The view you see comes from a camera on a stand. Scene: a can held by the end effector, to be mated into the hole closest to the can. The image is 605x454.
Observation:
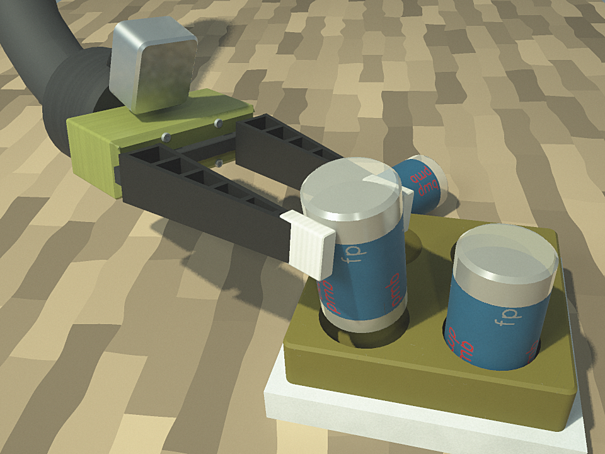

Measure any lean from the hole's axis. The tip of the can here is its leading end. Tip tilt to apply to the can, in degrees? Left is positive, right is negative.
+6°

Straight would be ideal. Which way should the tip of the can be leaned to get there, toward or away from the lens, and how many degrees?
Toward the lens, 7°

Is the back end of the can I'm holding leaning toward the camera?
Yes.

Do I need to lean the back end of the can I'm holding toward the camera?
No.
